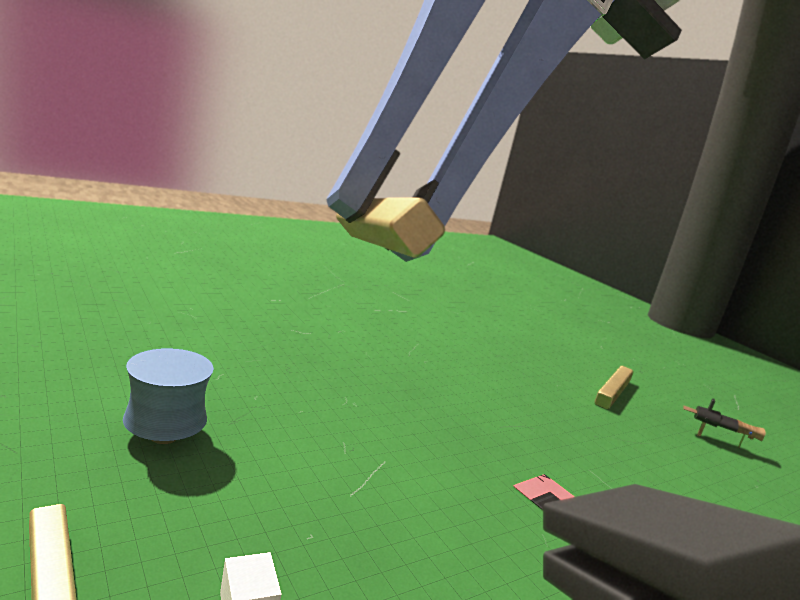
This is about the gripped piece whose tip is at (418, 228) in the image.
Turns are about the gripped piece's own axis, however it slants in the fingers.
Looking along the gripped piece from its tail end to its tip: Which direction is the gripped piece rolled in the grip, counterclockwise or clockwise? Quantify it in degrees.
Counterclockwise, 15°
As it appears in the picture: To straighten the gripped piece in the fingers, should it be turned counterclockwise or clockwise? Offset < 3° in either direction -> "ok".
Counterclockwise
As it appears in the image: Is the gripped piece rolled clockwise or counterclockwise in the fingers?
Clockwise
